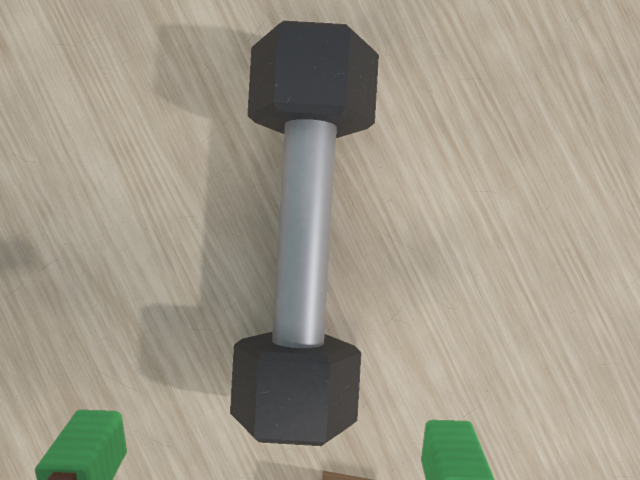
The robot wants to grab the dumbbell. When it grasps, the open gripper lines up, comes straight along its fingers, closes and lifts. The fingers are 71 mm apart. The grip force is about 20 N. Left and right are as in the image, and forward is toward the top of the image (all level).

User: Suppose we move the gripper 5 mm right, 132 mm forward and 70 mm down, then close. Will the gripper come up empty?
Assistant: Yes.
